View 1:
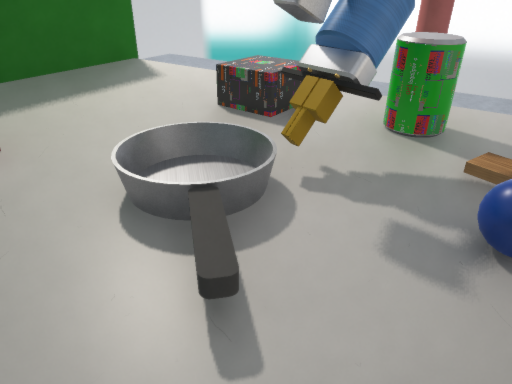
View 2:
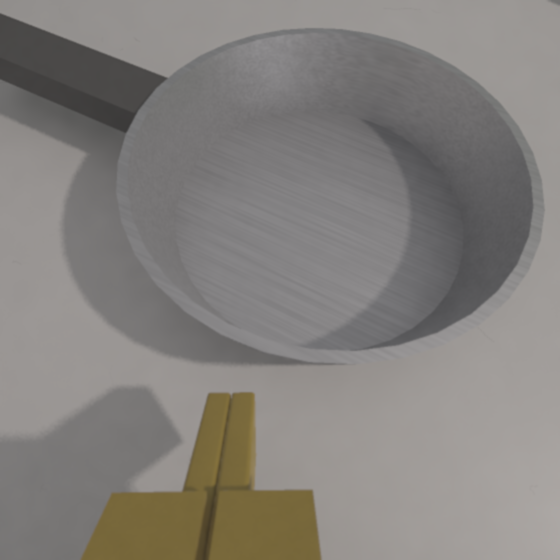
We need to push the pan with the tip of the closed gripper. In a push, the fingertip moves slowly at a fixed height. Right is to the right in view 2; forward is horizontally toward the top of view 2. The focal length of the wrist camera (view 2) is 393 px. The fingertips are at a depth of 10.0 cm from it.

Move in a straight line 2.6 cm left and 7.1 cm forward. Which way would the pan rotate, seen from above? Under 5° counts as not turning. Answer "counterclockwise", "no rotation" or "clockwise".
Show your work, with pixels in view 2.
The push goes from [232, 425] to [164, 196].
In view 2, it goes mostly up.
The center of mass is at [303, 193]. Projected to the push's height, it's at [307, 158].
The push's line passes left of the center of mass.
Pushing up, left of the center of mass, turns it clockwise.
Answer: clockwise
